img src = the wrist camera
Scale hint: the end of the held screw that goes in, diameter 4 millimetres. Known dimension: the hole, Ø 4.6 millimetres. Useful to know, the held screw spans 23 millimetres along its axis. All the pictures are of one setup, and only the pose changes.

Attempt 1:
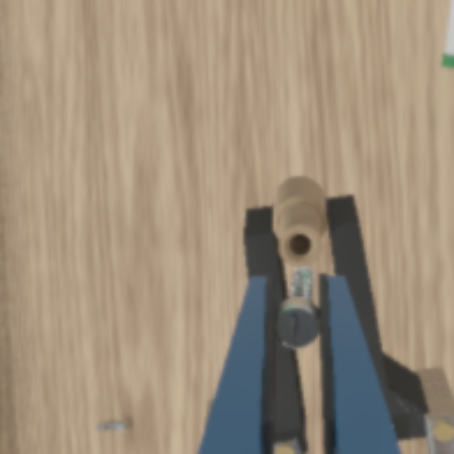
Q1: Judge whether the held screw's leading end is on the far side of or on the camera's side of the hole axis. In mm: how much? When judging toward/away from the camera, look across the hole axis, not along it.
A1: far side, 2 mm
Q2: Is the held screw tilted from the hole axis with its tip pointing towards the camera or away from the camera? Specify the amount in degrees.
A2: 0 degrees
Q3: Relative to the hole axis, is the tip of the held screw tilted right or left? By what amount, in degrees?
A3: right, 4 degrees
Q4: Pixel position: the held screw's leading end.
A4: (303, 276)

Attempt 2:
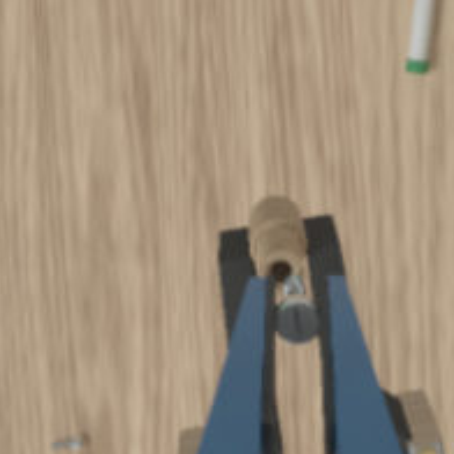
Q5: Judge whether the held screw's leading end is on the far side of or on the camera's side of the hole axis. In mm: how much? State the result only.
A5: far side, 2 mm
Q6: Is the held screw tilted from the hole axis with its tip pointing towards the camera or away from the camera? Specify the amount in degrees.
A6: away, 6 degrees
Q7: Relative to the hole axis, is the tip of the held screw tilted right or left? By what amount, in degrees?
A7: right, 1 degree
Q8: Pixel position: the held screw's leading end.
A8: (294, 284)

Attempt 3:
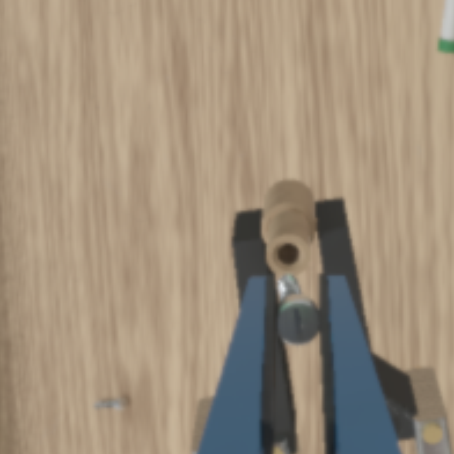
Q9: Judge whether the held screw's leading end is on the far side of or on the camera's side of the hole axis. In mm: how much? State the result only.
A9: far side, 2 mm
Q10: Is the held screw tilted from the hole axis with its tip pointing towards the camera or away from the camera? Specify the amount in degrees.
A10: away, 8 degrees
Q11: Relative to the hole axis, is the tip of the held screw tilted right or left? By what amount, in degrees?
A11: left, 4 degrees
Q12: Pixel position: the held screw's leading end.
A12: (288, 283)

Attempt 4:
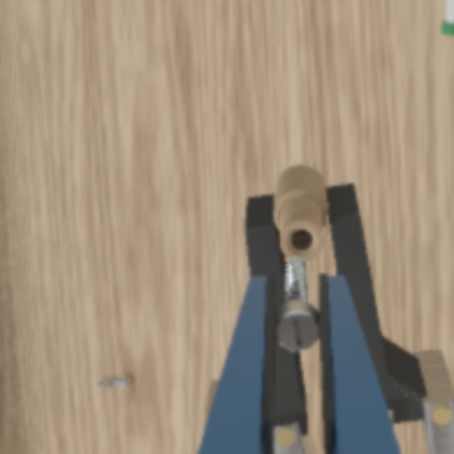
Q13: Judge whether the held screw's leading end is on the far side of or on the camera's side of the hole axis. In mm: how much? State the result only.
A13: 0 mm
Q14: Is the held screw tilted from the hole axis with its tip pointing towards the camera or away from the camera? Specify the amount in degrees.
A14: towards, 4 degrees
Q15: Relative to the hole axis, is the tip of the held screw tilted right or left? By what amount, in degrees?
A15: 0 degrees
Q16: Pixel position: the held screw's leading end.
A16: (296, 266)

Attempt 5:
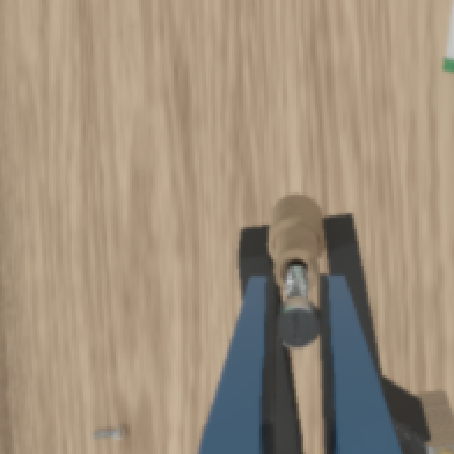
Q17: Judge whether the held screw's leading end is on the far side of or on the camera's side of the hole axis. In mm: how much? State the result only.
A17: 0 mm
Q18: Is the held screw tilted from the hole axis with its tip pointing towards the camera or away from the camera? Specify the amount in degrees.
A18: 0 degrees
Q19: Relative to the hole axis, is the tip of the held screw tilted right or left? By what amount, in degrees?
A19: 0 degrees
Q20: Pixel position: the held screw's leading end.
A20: (296, 275)

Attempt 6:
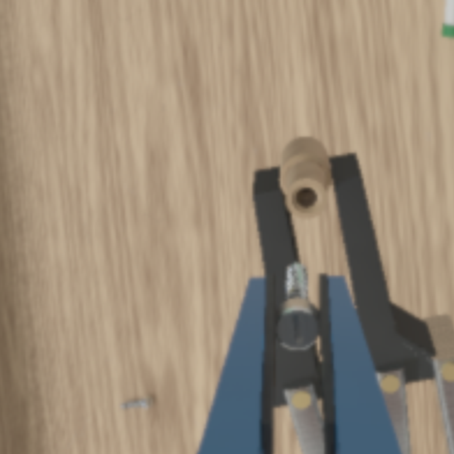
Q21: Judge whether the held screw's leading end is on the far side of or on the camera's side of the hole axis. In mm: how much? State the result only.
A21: far side, 8 mm
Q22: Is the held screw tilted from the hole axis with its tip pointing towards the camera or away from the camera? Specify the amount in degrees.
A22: towards, 2 degrees
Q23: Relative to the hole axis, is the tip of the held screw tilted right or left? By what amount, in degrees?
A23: 0 degrees
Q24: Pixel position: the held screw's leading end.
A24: (297, 272)

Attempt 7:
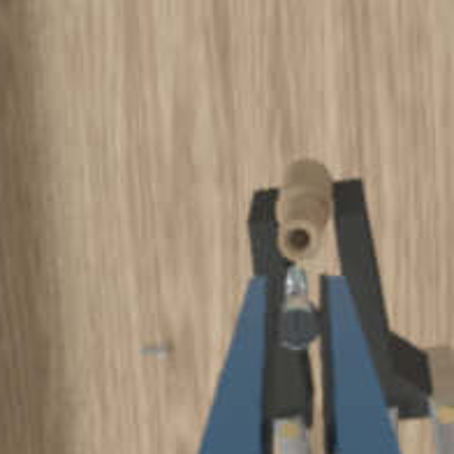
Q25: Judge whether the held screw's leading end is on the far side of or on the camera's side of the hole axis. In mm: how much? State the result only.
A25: far side, 3 mm
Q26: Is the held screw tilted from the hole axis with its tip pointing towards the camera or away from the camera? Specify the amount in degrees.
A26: away, 6 degrees
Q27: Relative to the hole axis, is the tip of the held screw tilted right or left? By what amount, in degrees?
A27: left, 3 degrees
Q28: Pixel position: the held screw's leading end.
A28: (296, 275)

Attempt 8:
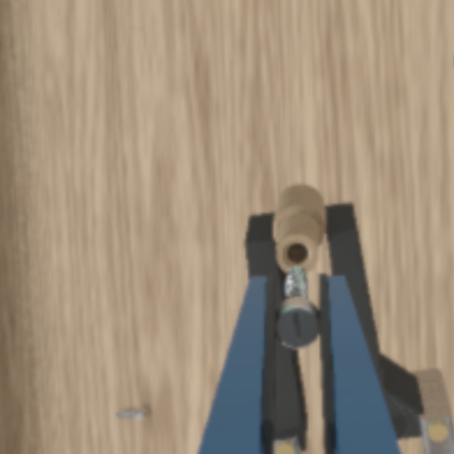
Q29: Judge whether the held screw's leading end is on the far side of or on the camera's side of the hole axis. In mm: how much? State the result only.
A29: camera's side, 3 mm
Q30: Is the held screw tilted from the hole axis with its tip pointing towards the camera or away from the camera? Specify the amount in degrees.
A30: away, 1 degree
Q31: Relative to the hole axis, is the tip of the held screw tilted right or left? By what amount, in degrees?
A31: left, 2 degrees
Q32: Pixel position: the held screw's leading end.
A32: (296, 275)
